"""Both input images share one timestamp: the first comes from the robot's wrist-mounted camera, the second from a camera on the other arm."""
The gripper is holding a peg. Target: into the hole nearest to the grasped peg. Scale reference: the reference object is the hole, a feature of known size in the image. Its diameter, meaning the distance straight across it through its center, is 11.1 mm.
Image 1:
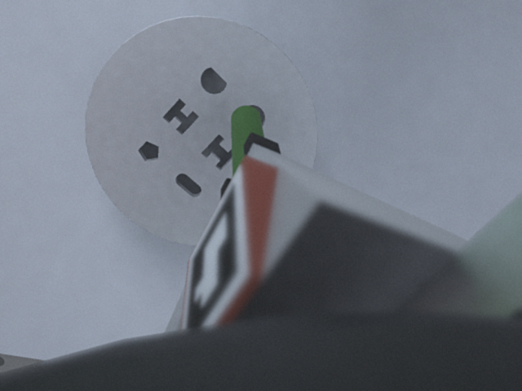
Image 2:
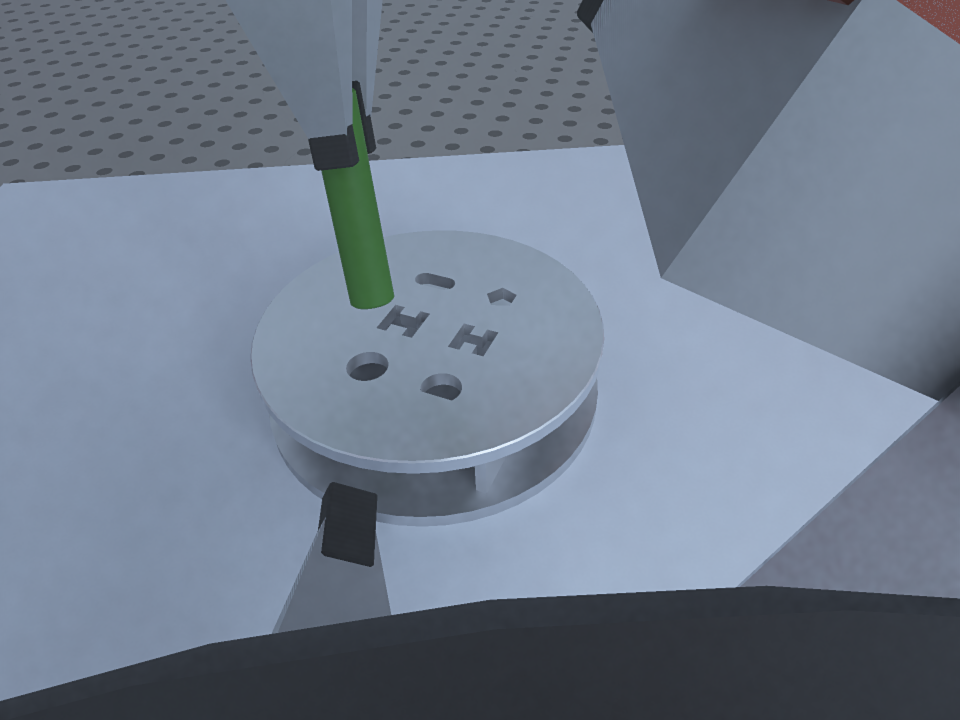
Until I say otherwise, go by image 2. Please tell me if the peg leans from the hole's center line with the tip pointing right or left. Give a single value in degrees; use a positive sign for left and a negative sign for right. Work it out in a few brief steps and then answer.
Tip at (372, 301)
20 mm back along its center line: (356, 220)
If it were straight, that would be at (360, 230)
The difference has a component of 2.2 px left
At about 4.49 px/mm, that's 2.2 / 4.49 = 0.5 mm
Its back end leans asin(0.5 / 20) = 1° that way, so its tip points right
=> -1

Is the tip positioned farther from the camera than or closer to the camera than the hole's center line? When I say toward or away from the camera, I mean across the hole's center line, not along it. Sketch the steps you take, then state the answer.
Tip at (372, 301), hole at (367, 366)
Gap along the axis ≈ 21.7 mm
Pushed straight in, it lands at (384, 367)
Its miss has a component of 4.2 px closer to the camera
Scale that way ≈ 2.58 px/mm
Offset = 4.2 / 2.58 = 1.6 mm
=> Closer

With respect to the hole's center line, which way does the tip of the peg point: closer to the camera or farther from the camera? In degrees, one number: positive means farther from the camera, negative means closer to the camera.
-18
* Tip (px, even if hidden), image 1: (245, 118)
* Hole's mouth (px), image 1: (252, 118)
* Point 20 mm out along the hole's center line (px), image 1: (256, 124)
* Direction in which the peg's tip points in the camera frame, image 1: [-0.08, -0.59, 0.80]
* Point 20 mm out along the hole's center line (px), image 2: (355, 306)
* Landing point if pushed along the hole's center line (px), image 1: (242, 113)
